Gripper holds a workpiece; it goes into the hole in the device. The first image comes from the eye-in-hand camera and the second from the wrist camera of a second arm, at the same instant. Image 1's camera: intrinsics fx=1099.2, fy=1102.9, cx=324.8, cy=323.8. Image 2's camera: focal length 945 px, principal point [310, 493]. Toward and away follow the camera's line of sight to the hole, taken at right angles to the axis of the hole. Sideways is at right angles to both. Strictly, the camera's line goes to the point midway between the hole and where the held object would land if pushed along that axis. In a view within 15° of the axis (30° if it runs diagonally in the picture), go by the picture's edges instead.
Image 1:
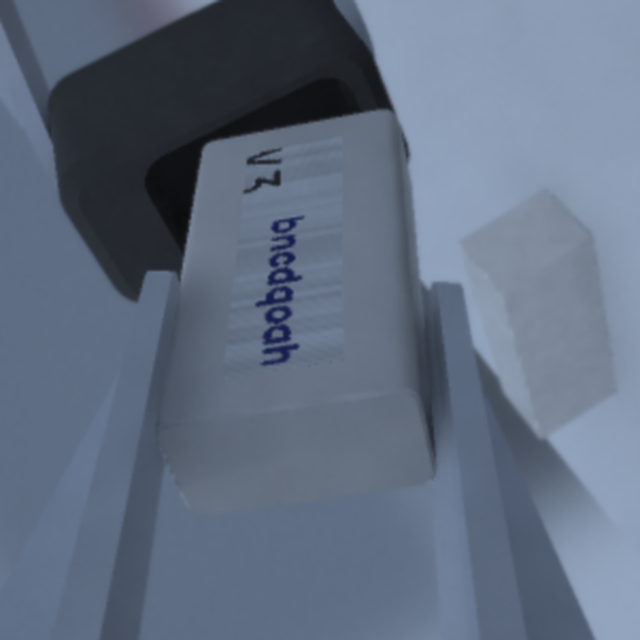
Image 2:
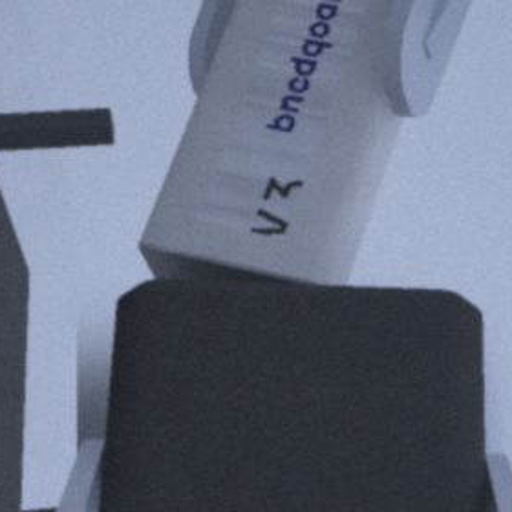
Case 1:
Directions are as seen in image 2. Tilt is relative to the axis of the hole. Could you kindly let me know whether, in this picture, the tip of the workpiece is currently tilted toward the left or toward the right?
The tip is tilted toward the left.
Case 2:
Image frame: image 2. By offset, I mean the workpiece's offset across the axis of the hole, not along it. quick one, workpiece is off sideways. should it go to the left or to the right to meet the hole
to the right
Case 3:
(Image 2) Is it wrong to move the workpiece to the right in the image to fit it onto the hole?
No
